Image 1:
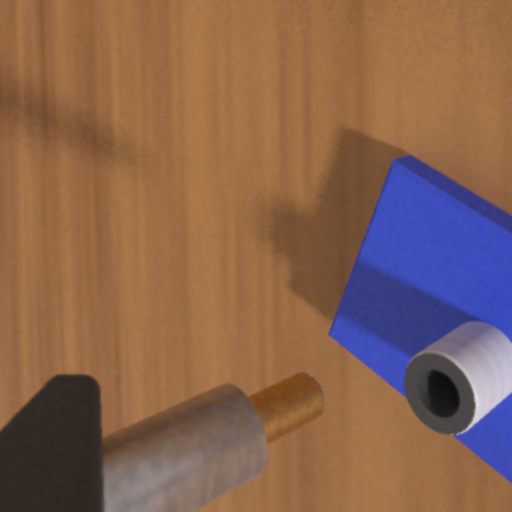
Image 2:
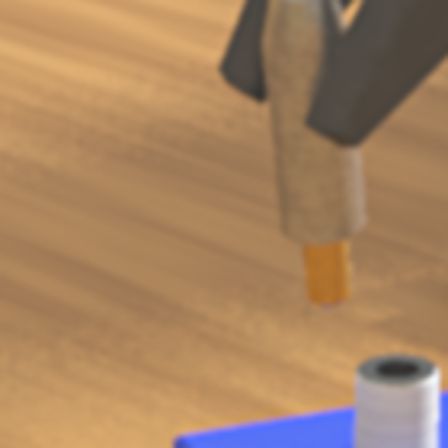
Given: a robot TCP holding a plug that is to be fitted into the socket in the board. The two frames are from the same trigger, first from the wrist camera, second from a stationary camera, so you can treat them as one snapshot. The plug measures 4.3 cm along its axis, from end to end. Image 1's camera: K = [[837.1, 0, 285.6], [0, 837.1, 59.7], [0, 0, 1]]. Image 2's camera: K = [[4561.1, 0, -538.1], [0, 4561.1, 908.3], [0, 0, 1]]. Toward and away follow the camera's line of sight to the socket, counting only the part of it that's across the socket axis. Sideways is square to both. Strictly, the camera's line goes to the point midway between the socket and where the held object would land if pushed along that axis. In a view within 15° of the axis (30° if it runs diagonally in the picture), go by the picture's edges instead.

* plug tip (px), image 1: [313, 392]
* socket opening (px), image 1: [438, 393]
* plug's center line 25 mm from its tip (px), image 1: [126, 485]
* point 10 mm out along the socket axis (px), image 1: [394, 426]
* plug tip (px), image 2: [329, 299]
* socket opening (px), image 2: [397, 369]
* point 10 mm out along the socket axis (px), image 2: [398, 295]
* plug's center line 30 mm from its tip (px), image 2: [310, 85]
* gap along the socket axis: 11.9 mm
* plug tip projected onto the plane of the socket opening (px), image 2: [328, 388]
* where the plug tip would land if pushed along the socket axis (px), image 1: [369, 358]

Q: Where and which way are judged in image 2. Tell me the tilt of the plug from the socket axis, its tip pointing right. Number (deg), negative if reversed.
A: 5

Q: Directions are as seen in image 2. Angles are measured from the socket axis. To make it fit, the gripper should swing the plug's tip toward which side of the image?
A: Left

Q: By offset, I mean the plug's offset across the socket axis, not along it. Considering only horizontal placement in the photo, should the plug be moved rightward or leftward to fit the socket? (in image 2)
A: It should be moved rightward.

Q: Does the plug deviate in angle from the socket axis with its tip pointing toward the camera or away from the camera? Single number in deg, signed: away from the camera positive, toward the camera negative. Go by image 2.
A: 10

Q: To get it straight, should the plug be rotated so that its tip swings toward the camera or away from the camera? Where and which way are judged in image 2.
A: Toward the camera

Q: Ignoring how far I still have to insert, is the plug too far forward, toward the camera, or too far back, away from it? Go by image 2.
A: It's too far forward.
